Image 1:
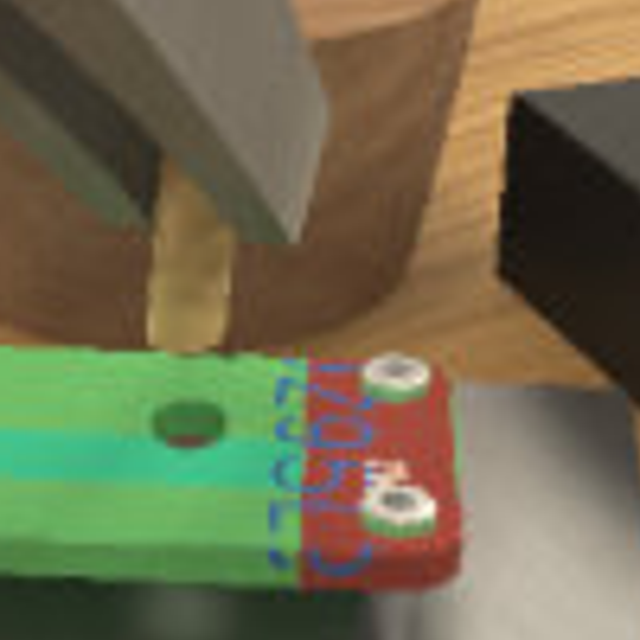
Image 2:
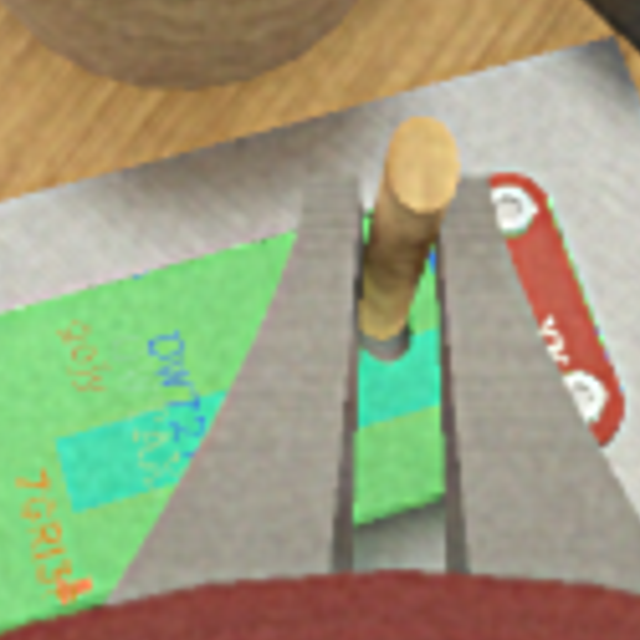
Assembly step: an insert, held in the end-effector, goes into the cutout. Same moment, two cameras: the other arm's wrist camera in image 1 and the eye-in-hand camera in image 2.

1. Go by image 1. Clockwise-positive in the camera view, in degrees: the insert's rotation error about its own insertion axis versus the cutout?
18°
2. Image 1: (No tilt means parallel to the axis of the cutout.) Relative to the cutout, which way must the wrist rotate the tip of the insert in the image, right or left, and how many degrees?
Right, 4 degrees
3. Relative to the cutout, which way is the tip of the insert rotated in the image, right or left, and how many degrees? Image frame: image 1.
Left, 4 degrees
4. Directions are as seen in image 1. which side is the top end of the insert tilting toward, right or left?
right
